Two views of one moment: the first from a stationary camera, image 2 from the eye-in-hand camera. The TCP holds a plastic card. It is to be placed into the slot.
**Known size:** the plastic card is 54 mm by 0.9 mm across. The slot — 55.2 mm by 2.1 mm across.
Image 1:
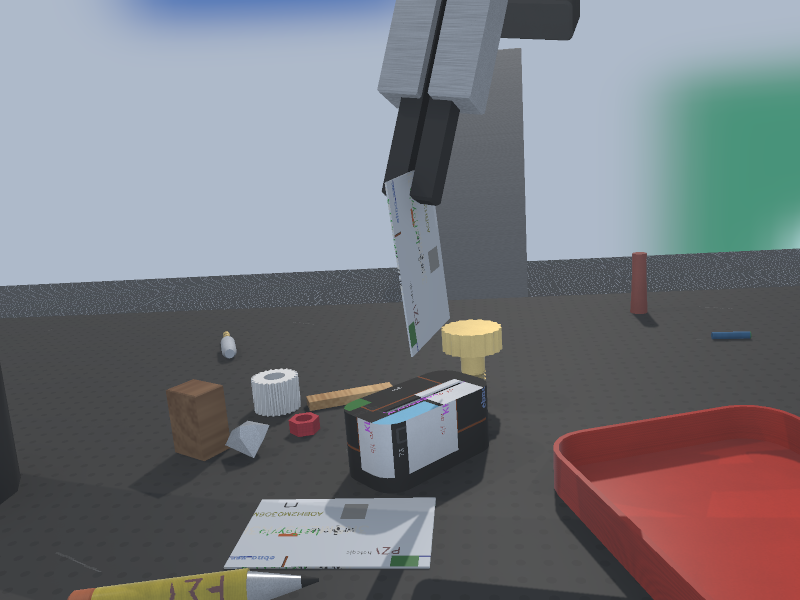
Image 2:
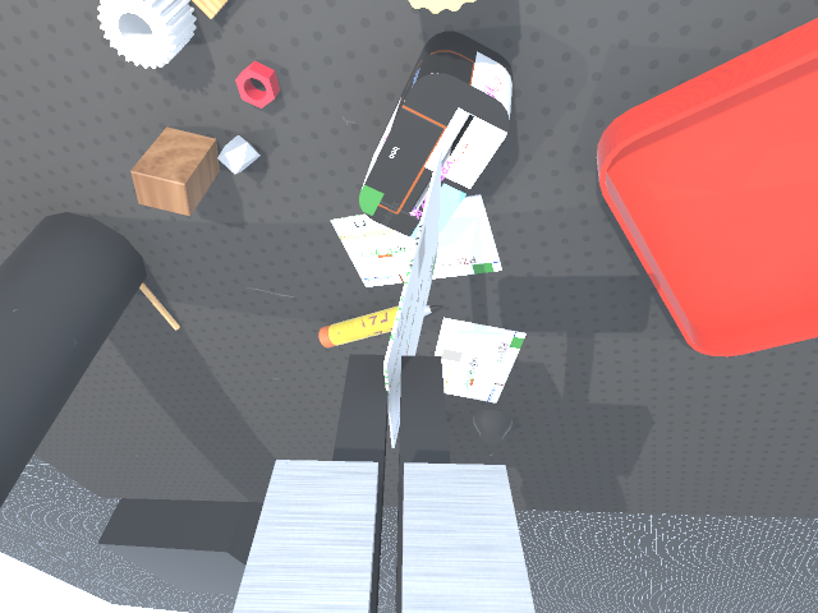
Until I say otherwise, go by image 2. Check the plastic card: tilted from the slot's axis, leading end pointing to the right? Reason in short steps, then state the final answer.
Leading end at (438, 205)
50 mm back along its center line: (413, 312)
If it were straight, that would be at (419, 303)
The difference has a component of 4.2 px to the left
At about 3.12 px/mm, that's 4.2 / 3.12 = 1.3 mm
Its rear end leans asin(1.3 / 50) = 1° that way, so its leading end points to the right
Final answer: yes
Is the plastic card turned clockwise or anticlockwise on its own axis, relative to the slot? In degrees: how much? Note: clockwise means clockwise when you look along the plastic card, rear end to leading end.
24° anticlockwise
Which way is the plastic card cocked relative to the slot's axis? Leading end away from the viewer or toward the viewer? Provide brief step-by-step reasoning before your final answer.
If it were straight, the plastic card would be seen about 39° from end-on
It's seen about 45° from end-on
Its rear end leans 45 - 39 = 6° away from the viewer, so its leading end points toward the viewer
Final answer: toward
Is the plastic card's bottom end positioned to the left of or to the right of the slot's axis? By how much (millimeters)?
2.3 mm right
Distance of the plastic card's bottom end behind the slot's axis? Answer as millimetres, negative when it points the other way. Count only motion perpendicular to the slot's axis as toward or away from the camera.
-6.1
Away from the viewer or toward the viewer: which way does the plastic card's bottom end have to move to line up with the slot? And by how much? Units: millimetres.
6.1 mm away
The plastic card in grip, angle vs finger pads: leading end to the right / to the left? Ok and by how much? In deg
10° right
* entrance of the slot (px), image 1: (425, 396)
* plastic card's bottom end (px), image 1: (431, 336)
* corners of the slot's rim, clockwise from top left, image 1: (385, 411), (459, 381), (462, 382), (388, 412)
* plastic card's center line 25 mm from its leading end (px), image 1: (425, 291)
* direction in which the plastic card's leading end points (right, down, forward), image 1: [0.15, 0.94, 0.30]
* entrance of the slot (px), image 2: (440, 169)
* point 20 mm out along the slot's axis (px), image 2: (433, 198)
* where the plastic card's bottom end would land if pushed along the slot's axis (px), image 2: (448, 157)
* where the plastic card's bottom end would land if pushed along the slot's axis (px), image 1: (435, 392)
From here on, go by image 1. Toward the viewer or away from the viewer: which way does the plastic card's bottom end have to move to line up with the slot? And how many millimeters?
4.1 mm toward
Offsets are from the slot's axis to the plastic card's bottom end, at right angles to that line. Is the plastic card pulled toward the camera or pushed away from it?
pushed
